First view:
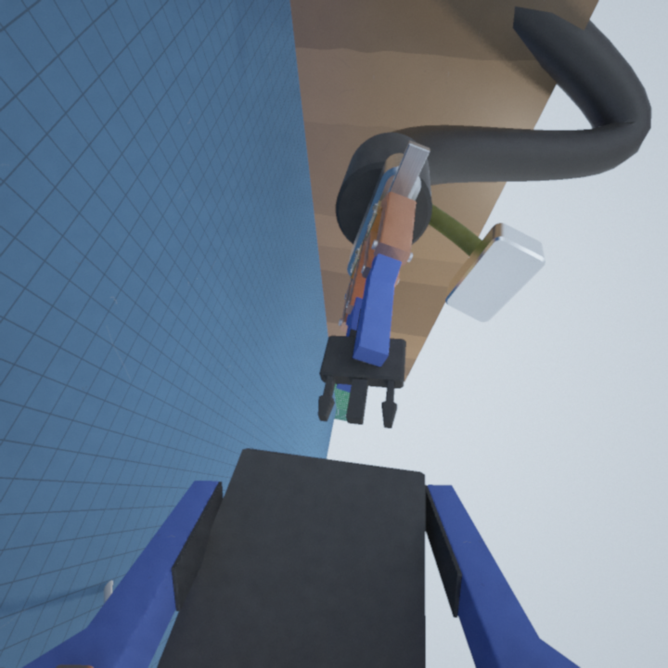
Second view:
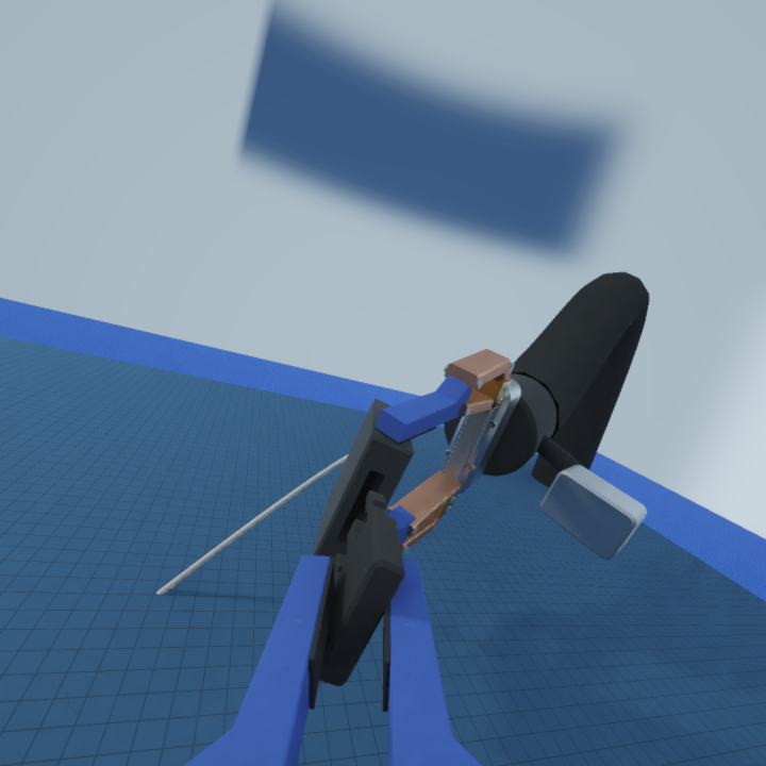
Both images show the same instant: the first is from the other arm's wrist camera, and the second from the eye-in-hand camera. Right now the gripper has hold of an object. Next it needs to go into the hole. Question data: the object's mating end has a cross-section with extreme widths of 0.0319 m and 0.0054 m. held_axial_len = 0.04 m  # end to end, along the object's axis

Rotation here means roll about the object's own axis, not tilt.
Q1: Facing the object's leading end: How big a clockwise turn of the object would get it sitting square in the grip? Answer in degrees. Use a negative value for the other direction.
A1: 24
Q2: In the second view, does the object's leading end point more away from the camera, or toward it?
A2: away
